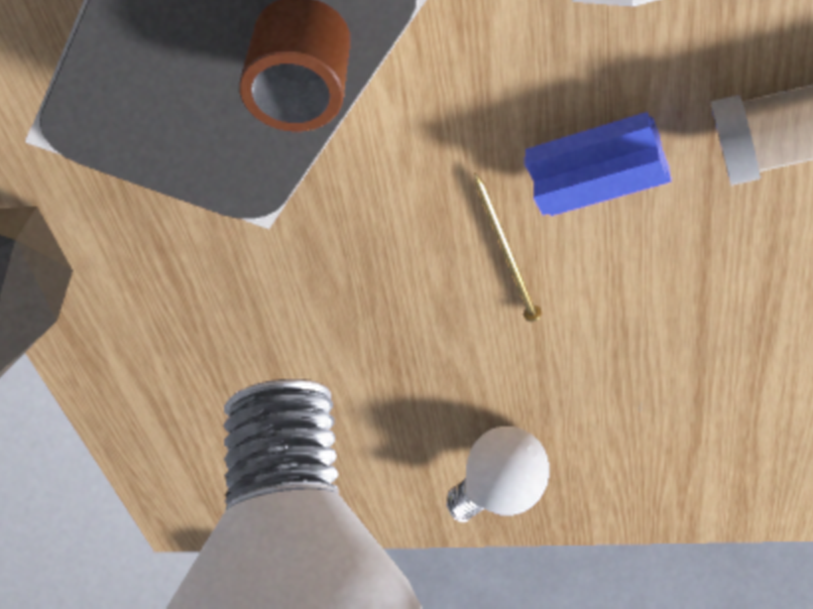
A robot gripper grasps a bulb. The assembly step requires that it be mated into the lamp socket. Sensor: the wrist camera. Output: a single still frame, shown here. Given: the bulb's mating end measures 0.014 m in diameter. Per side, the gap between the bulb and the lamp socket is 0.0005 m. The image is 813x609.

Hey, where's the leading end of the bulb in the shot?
(278, 398)
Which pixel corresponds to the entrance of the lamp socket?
(291, 94)
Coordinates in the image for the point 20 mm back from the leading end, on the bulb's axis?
(284, 560)
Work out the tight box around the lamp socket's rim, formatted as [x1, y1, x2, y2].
[252, 63, 329, 123]
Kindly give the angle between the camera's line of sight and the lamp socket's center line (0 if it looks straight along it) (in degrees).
39°
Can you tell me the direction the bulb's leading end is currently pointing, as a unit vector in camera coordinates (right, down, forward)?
[-0.20, -0.79, 0.58]
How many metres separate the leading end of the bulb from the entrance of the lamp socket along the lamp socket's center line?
0.0704 m
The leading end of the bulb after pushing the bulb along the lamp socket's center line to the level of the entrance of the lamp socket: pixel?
(327, 79)
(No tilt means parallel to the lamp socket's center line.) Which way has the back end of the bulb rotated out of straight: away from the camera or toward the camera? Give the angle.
Away from the camera, 10°
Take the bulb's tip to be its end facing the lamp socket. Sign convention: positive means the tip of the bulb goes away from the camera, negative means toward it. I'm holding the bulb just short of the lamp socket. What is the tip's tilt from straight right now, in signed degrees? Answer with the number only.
-10
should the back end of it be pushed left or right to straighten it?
left
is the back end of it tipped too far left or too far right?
right
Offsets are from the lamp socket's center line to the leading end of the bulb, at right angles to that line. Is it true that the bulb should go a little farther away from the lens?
Yes
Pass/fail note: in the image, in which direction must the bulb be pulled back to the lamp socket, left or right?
Left
